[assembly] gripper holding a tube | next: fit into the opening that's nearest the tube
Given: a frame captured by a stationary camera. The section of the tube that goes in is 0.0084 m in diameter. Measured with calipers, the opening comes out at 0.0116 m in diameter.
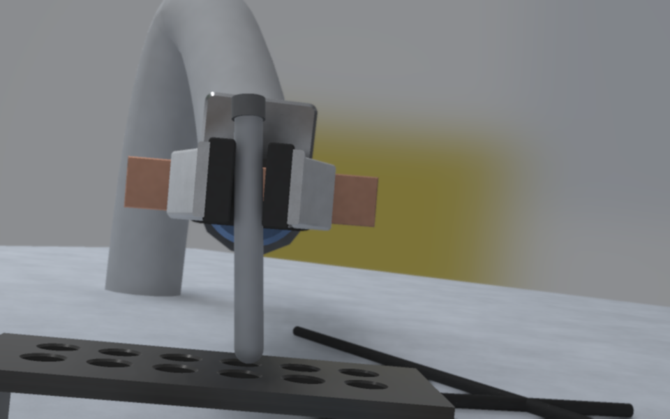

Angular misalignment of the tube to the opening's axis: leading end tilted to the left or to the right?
right

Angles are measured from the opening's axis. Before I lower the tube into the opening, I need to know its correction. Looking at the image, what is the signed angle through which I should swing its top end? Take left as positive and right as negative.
-6°

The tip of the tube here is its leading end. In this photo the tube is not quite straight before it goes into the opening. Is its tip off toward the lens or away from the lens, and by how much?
Toward the lens, 10°

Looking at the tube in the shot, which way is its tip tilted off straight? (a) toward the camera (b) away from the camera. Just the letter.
a

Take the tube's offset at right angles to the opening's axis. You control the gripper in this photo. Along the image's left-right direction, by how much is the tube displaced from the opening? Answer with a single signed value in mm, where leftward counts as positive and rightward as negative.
-2.3 mm

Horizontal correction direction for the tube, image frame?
left

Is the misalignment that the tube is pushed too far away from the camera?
No

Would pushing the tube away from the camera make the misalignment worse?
No
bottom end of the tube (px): [249, 363]
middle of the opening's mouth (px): [239, 373]
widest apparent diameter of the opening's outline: 40 px
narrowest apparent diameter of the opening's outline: 8 px
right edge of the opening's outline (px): [259, 375]
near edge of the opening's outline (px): [239, 377]
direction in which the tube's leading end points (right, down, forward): [0.02, 0.99, -0.17]
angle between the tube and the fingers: 80 degrees
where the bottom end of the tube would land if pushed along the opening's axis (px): [247, 376]
